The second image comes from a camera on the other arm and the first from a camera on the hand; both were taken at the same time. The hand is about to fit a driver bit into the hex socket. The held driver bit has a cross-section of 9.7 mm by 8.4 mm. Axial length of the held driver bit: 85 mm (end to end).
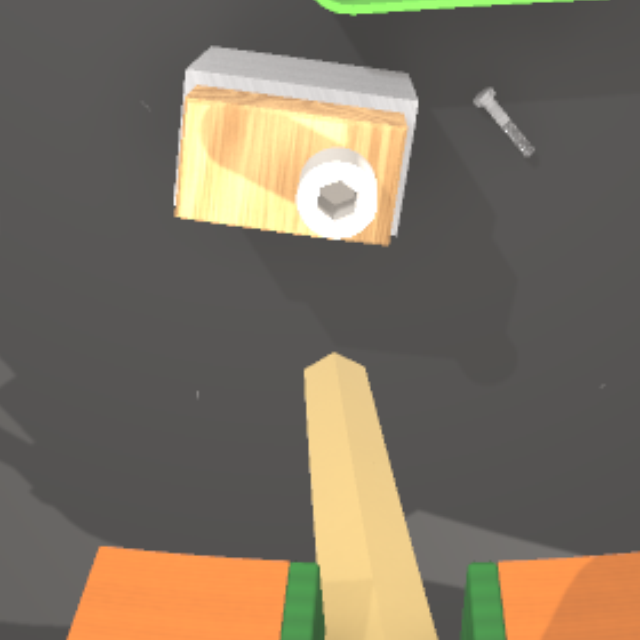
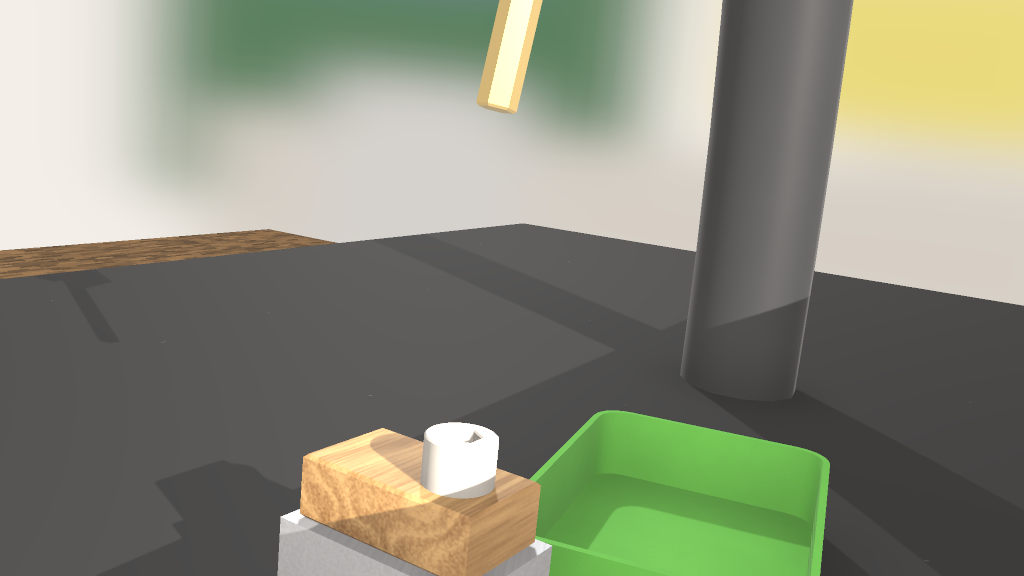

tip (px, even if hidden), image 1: (334,382)
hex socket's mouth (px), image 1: (336,201)
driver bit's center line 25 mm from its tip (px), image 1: (347,465)
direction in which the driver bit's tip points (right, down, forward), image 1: [-0.13, -0.09, 0.99]
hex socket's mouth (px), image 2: (462,434)
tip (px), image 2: (495,109)
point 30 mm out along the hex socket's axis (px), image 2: (472,318)
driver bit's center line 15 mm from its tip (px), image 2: (510,45)
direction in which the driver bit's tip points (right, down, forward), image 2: [-0.23, 0.97, 0.07]
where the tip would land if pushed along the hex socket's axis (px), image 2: (465,435)
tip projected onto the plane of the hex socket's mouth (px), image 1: (340,199)

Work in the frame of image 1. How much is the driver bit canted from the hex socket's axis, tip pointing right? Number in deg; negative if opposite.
-4

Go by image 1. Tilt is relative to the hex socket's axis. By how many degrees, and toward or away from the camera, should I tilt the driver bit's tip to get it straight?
9 degrees, toward the camera.

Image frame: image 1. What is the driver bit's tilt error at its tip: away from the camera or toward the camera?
The tip is off by 9° away from the camera.

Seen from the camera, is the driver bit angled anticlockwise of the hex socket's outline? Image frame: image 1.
Yes

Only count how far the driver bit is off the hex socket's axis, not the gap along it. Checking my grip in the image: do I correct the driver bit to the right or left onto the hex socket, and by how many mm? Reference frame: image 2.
Left, 0.9 mm

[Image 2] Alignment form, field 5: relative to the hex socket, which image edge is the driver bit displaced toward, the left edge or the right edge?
Right edge
